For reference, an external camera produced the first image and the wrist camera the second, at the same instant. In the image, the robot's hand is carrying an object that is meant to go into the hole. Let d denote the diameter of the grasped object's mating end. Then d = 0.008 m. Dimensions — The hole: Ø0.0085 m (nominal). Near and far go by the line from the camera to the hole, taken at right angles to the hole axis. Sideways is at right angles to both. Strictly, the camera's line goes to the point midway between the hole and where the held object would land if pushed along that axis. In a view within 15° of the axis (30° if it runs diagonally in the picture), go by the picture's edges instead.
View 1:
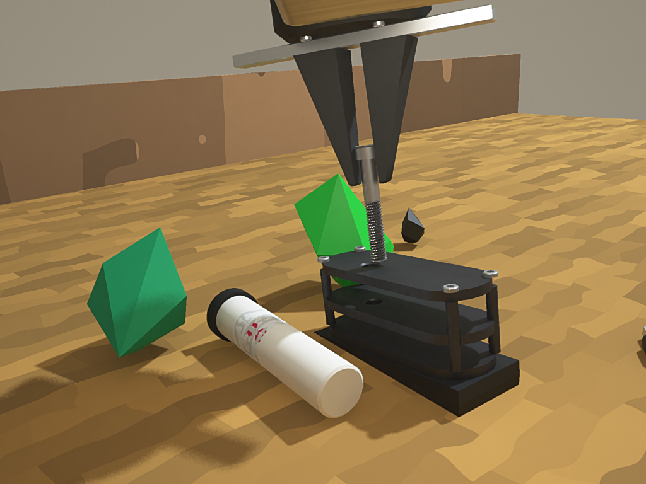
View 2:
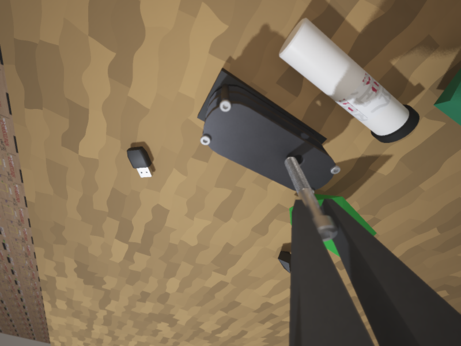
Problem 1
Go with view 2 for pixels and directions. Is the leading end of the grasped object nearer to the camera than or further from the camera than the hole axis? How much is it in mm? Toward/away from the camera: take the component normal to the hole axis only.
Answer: 4 mm nearer
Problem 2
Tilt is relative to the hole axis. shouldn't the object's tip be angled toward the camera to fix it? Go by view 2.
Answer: no
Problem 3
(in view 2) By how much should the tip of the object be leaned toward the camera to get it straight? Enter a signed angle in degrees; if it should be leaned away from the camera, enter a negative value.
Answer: -1.7°
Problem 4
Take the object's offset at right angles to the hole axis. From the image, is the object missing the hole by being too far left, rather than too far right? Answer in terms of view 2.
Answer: Yes
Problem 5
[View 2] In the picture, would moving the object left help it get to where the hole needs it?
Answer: No
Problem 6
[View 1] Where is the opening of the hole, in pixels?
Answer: (369, 264)
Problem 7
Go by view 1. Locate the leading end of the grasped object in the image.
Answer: (379, 260)
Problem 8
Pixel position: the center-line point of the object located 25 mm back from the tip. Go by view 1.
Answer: (373, 209)
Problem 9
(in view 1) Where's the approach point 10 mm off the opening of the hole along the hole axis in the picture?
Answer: (367, 245)
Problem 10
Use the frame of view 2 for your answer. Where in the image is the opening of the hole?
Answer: (297, 161)
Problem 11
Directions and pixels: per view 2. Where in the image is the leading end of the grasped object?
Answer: (290, 161)
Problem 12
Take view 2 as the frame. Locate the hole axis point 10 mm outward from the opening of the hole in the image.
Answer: (301, 170)
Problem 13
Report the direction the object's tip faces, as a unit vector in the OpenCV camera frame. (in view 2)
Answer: [-0.05, -0.63, 0.77]
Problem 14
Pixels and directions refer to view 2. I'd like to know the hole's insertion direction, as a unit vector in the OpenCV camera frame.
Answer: [-0.02, -0.62, 0.79]
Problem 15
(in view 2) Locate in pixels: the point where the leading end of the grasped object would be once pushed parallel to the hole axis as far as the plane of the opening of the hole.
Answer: (289, 159)
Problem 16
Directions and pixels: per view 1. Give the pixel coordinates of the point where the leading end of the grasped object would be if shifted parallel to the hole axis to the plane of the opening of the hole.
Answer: (379, 265)
